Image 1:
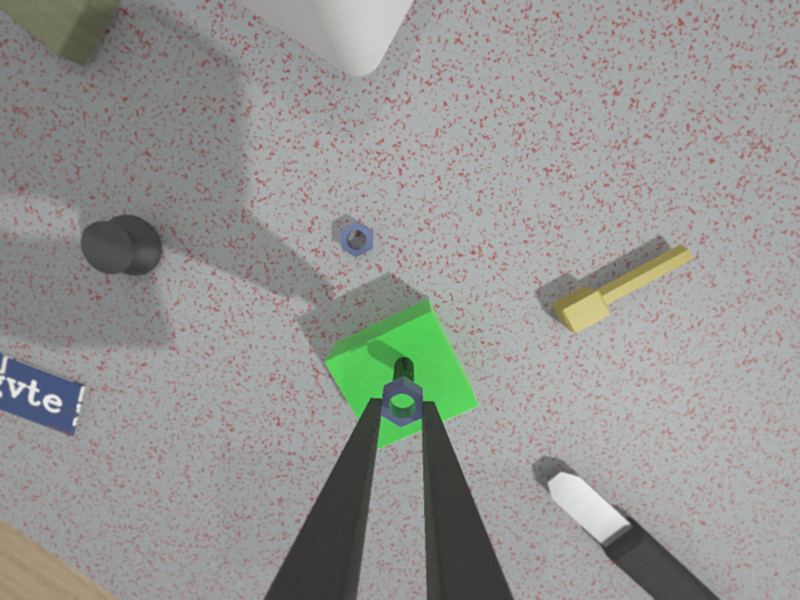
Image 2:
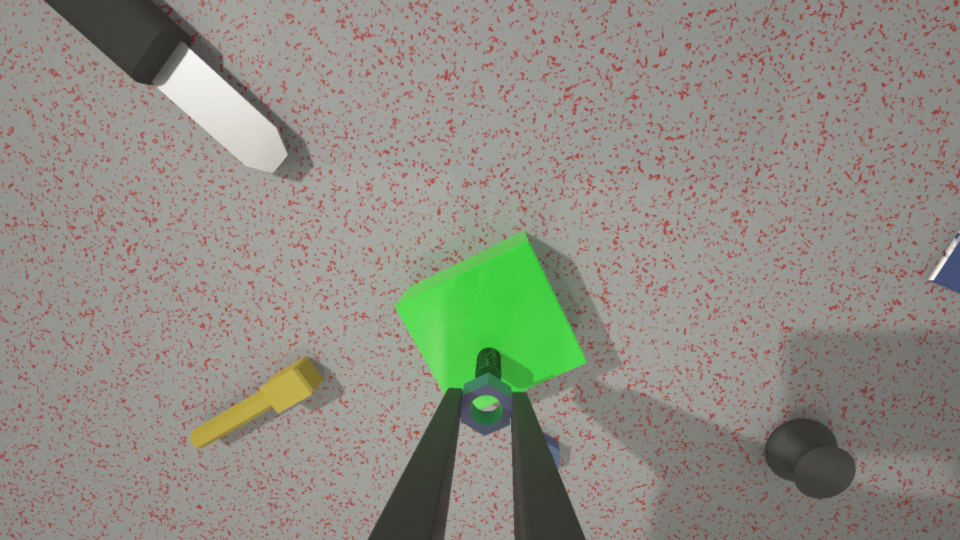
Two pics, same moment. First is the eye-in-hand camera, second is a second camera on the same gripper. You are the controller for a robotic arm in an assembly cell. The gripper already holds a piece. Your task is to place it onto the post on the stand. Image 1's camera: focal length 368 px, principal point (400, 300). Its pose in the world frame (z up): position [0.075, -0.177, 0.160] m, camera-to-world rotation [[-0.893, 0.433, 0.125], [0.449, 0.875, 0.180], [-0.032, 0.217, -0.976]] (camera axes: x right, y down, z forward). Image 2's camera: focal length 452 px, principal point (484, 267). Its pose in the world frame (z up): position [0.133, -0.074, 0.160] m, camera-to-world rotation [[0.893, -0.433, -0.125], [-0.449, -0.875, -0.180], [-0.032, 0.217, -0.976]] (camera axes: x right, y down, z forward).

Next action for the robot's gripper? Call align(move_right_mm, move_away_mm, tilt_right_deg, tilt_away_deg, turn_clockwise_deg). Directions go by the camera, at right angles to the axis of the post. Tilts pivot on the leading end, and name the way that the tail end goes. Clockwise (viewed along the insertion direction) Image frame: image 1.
align(0.0, 0.0, 0, 0, 0)
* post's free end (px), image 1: (403, 381)
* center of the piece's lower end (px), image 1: (402, 396)
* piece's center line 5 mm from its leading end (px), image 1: (402, 403)
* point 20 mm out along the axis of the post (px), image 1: (401, 409)
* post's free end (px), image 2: (487, 377)
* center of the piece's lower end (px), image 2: (486, 397)
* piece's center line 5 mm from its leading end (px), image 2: (486, 406)
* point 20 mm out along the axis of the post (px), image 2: (486, 413)
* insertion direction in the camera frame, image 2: [0.03, -0.22, 0.98]
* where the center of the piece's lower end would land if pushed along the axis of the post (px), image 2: (487, 377)
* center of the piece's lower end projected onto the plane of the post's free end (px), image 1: (403, 381)
